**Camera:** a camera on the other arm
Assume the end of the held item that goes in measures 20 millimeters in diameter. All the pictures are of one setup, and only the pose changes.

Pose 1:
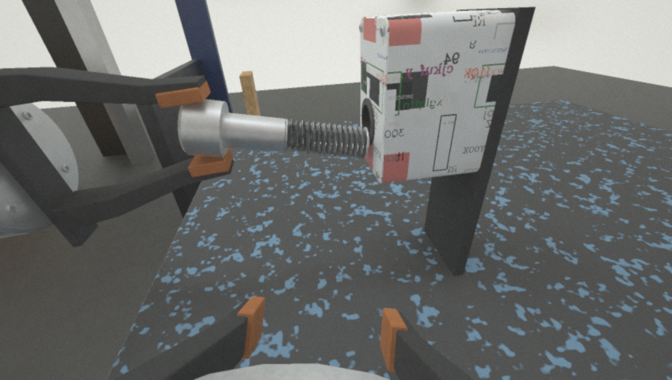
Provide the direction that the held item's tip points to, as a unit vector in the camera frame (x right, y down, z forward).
[0.98, 0.06, 0.20]

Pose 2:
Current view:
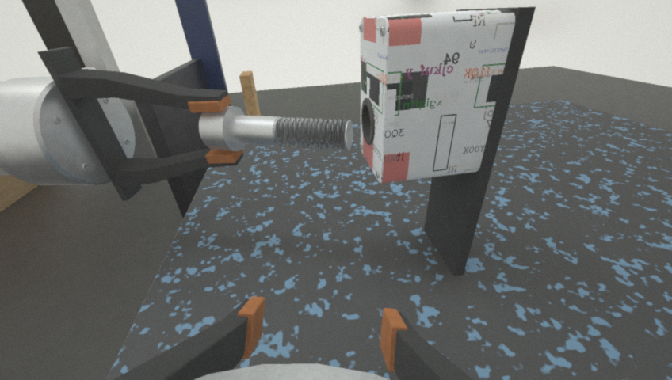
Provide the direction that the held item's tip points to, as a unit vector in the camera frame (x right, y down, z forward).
[0.97, 0.10, -0.24]

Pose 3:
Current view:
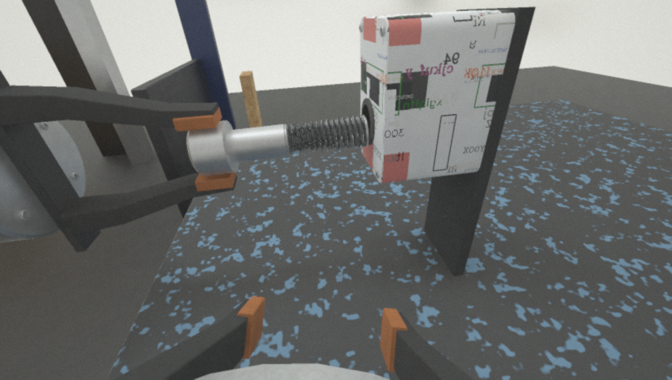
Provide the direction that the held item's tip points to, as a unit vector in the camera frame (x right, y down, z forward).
[0.99, -0.13, 0.07]

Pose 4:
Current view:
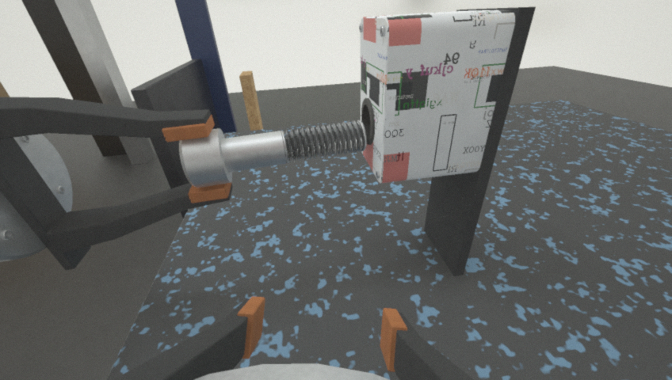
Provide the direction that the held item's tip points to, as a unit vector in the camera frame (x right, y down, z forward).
[0.97, -0.18, 0.19]

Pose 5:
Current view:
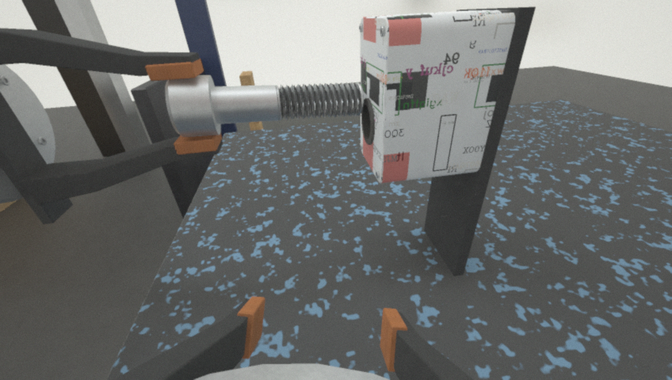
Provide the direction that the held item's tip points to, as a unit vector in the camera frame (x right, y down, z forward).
[0.97, -0.12, 0.23]

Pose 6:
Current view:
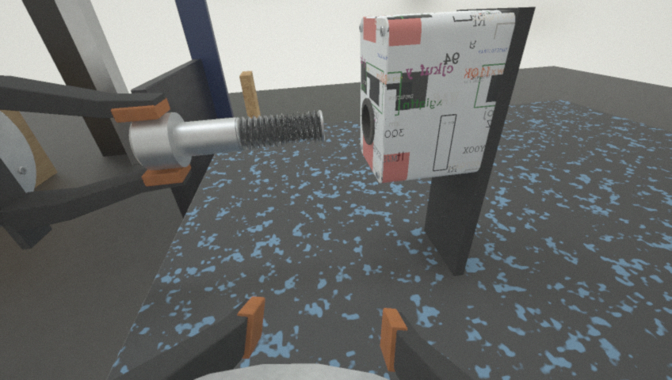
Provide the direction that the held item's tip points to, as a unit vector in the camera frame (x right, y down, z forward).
[0.99, -0.12, 0.11]

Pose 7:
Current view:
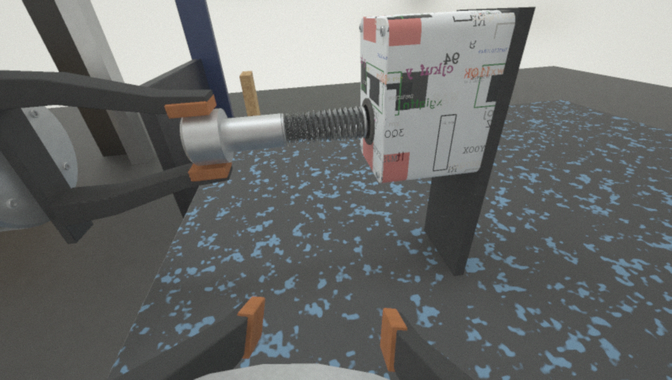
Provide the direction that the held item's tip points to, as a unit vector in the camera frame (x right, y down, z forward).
[0.99, -0.12, 0.10]

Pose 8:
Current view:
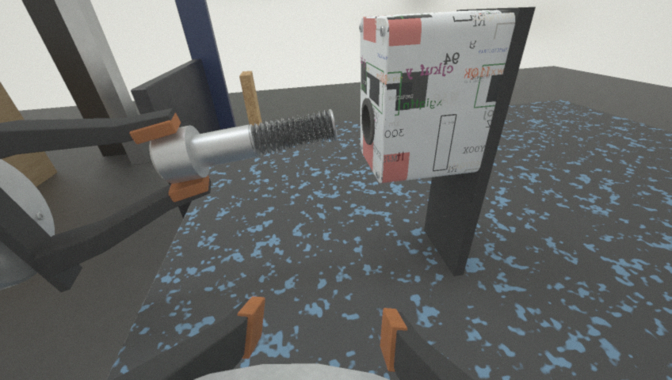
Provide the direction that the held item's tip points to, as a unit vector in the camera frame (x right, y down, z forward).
[0.98, -0.21, 0.06]
